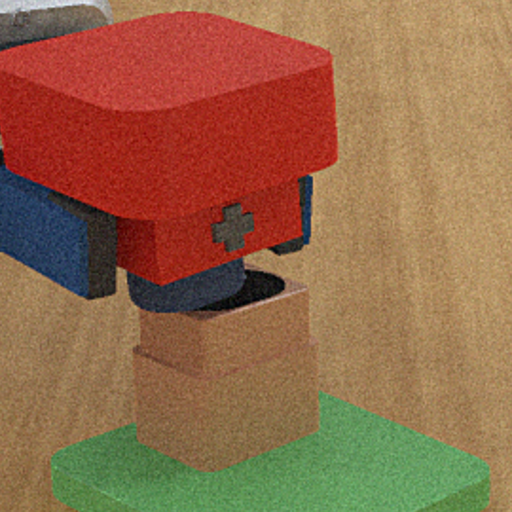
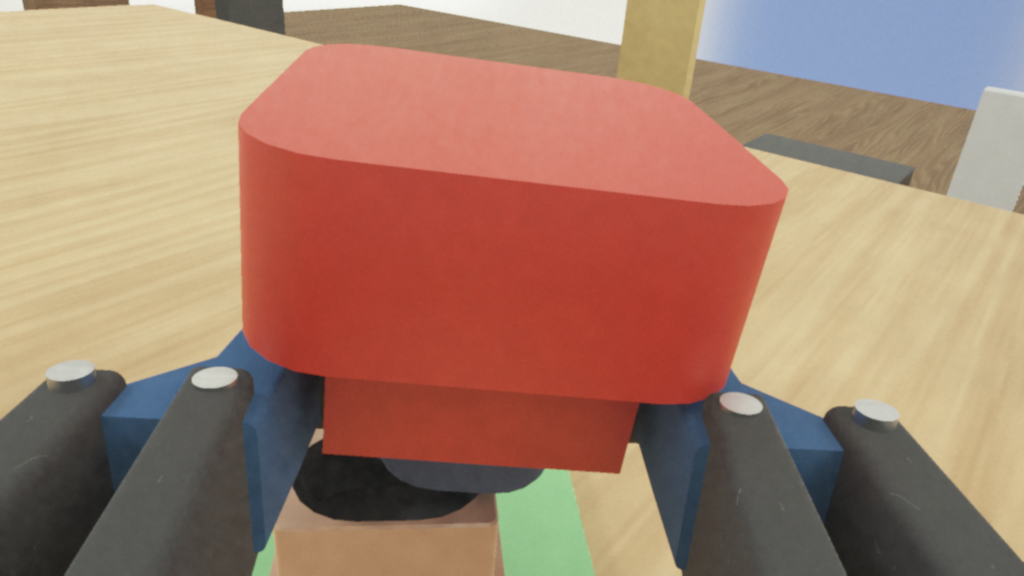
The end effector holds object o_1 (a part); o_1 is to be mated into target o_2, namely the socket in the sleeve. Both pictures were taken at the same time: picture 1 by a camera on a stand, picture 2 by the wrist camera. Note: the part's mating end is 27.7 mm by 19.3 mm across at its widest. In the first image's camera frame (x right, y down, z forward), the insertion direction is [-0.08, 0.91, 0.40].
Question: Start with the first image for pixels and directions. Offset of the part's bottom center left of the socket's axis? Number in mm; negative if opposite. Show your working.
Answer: Bottom at (188, 291), socket at (224, 289)
Gap along the axis ≈ 2.8 mm
Pushed straight in, it lands at (188, 302)
Its miss has a component of 36.5 px left
Scale that way ≈ 4.4 px/mm
Offset = 36.5 / 4.4 = 8.3 mm
Final answer: 8.3
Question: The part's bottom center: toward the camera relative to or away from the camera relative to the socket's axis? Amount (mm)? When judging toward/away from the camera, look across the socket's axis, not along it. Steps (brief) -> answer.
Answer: The first image: bottom at (188, 291), socket at (224, 289)
The second image: bottom at (462, 452), socket at (390, 470)
Let g be the gap along the axis, d the offset away from the first image's camera, and s the offset to the right in the first image
s ≈ -8.3 mm
In the first image it looks -0.3 mm out along the axis: 0.93 g + 0.36 d = -0.3
In the second image it looks 2.4 mm out along the axis: 0.75 g - 0.49 d + 0.44 s = 2.4
Solving: g = 2.8 mm, d = -8.1 mm
Final answer: 8.1 mm toward
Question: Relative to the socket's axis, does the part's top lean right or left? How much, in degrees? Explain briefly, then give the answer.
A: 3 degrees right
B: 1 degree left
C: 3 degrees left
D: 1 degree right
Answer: Bottom at (188, 291)
50 mm back along its center line: (166, 84)
If it were straight, that would be at (179, 81)
The difference has a component of 13.5 px left
At about 4.7 px/mm, that's 13.5 / 4.7 = 2.9 mm
Its top leans asin(2.9 / 50) = 3° that way, so its bottom points right
Final answer: C
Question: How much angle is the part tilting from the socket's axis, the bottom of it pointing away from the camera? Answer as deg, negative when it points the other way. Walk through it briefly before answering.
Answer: Bottom at (188, 291)
50 mm back along its center line: (166, 84)
If it were straight, that would be at (179, 81)
The difference has a component of 2.6 px toward the camera
At about 1.2 px/mm, that's 2.6 / 1.2 = 2.2 mm
Its top leans asin(2.2 / 50) = 3° that way, so its bottom points away from the camera
Final answer: 3
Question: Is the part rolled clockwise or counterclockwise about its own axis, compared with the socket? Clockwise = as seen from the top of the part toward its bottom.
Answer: Clockwise
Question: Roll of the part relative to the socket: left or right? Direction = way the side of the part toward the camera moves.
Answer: Left
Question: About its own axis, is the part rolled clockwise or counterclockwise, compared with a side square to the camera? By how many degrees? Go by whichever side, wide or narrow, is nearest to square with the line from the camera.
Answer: 35 degrees counterclockwise
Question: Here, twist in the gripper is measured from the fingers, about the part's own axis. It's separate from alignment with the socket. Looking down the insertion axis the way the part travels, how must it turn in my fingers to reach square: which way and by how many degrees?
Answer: Clockwise, 3 degrees
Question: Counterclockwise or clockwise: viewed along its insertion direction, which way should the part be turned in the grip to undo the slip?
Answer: It should be turned clockwise in the grip.
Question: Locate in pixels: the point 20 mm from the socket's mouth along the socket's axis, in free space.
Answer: (222, 209)
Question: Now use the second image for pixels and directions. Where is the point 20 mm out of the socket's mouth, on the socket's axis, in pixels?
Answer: (390, 365)
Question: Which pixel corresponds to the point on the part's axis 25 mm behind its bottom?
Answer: (482, 317)
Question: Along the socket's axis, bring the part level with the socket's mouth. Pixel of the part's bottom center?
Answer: (462, 465)
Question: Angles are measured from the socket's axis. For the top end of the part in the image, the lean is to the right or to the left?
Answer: right
